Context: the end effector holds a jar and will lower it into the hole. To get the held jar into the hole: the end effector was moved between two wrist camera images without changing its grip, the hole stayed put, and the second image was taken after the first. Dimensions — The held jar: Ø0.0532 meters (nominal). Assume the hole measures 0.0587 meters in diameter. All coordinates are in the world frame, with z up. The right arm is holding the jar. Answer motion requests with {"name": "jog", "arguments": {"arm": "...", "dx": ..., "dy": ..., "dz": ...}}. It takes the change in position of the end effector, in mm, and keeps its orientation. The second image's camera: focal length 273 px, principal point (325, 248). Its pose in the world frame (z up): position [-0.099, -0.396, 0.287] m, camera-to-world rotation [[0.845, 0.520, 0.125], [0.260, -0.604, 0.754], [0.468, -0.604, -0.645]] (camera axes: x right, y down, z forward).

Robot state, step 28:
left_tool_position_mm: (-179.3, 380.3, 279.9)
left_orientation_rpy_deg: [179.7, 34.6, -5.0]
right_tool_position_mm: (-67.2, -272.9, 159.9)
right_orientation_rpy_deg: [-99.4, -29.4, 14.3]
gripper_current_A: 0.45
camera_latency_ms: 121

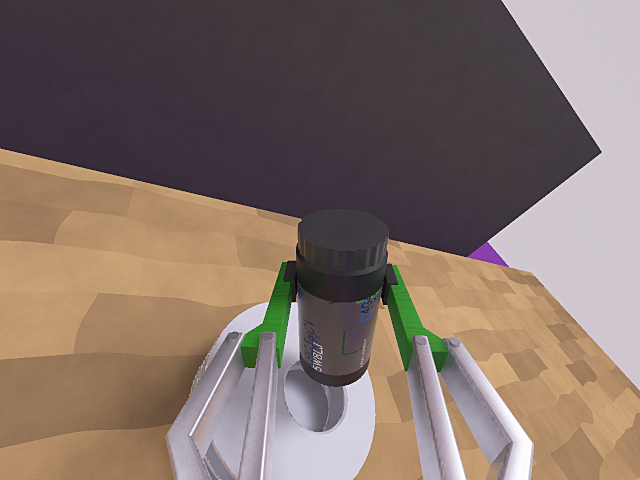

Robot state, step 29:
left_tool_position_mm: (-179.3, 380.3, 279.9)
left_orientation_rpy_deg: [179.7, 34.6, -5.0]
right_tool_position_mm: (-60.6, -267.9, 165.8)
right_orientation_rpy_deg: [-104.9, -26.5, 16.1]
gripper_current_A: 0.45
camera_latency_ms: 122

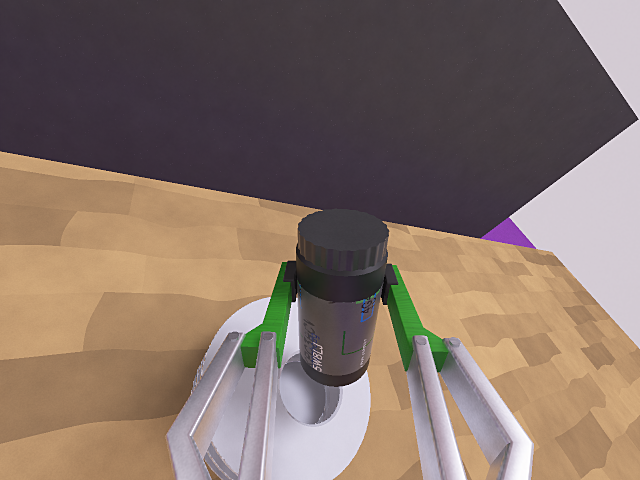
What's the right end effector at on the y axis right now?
-267.9
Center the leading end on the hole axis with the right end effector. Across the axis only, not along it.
{"name": "jog", "arguments": {"arm": "right", "dx": 7.4, "dy": -5.0, "dz": 0.0}}
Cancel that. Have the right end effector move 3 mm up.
{"name": "jog", "arguments": {"arm": "right", "dx": 0.0, "dy": 0.0, "dz": 3.0}}
